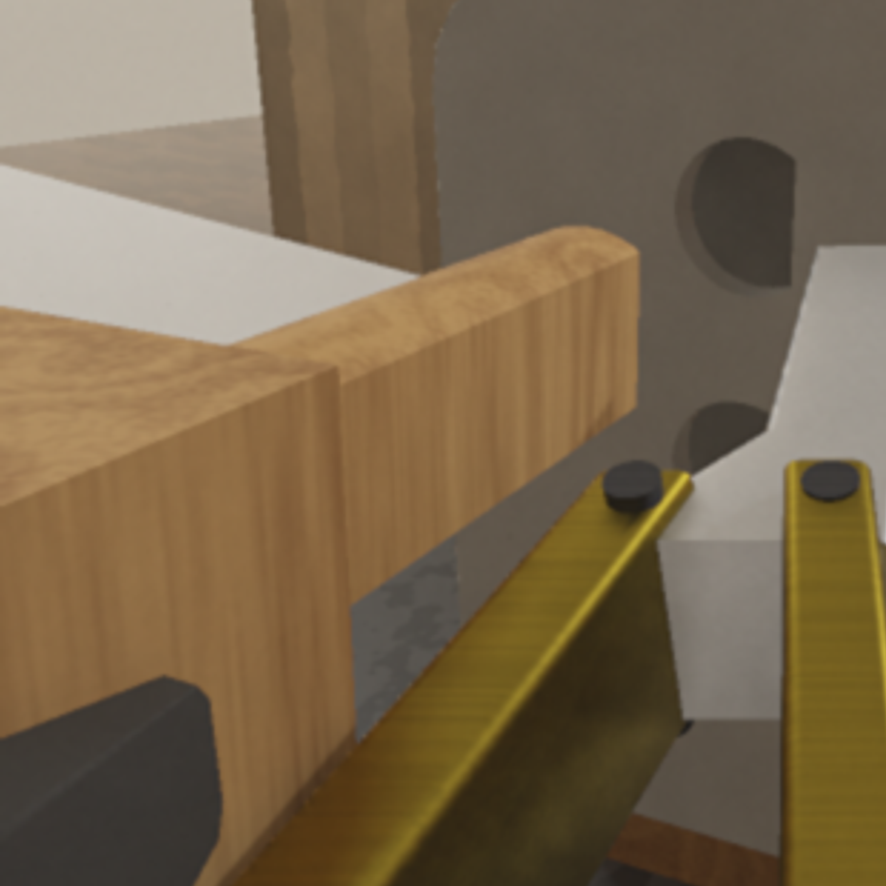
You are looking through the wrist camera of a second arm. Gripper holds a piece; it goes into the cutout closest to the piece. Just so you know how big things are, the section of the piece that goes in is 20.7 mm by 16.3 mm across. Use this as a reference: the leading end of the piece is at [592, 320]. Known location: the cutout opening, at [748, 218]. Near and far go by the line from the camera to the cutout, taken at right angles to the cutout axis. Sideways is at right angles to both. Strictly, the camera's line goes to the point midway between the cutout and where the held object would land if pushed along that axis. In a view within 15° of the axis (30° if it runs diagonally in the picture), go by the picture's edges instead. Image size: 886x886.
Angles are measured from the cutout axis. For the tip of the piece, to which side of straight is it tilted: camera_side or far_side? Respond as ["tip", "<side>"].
["tip", "far_side"]
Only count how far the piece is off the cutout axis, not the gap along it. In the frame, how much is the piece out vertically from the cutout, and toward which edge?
2 mm, toward the bottom edge
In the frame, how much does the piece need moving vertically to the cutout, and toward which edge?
2 mm, toward the top edge
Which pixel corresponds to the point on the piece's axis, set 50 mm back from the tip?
[234, 503]
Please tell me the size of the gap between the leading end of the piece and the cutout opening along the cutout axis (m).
0.041 m
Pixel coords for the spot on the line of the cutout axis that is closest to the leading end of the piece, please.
[582, 300]
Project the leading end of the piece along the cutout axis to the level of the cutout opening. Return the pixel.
[754, 234]
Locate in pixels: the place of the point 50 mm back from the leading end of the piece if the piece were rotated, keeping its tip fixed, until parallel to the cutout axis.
[202, 525]
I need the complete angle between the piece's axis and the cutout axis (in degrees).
4.3°
